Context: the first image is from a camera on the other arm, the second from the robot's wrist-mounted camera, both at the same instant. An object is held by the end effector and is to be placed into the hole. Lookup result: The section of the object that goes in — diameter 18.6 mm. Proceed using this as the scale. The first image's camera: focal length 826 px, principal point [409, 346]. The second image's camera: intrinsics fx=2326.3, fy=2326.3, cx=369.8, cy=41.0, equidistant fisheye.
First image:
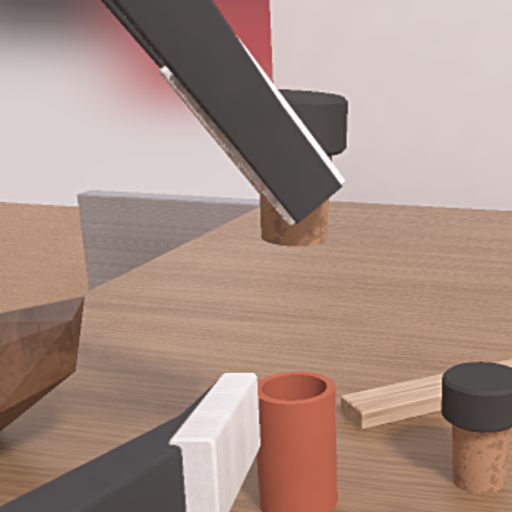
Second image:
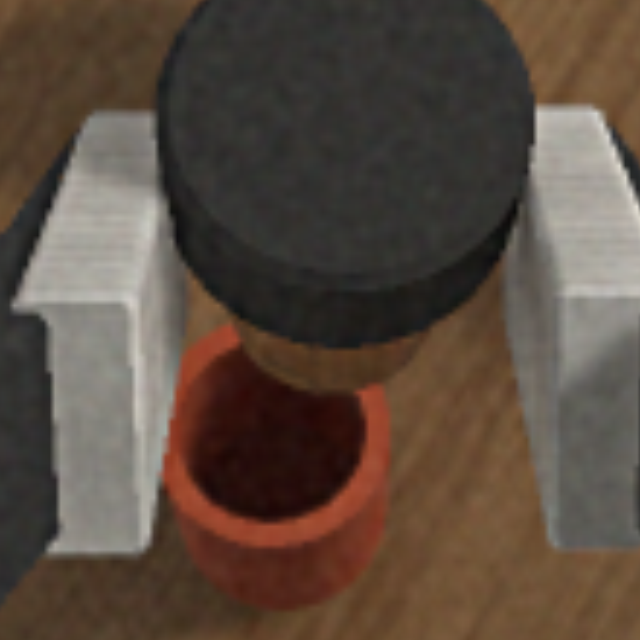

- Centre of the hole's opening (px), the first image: [294, 387]
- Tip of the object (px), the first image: [293, 238]
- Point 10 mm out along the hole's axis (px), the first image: [293, 355]
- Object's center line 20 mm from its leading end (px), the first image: [295, 162]
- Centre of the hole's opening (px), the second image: [271, 430]
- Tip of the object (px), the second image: [332, 293]
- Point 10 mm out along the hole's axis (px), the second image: [267, 405]
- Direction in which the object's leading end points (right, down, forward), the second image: [-0.04, 0.44, 0.90]
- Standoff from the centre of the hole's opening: 46 mm
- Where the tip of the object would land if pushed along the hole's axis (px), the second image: [336, 429]
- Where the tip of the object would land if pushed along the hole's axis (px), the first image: [299, 395]

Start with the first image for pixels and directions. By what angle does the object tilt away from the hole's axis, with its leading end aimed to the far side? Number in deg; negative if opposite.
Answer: 1

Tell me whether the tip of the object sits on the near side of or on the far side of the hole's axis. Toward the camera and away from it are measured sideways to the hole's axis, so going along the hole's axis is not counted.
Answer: Near side

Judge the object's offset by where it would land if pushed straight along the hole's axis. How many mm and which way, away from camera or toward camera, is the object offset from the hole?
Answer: 6 mm toward the camera.
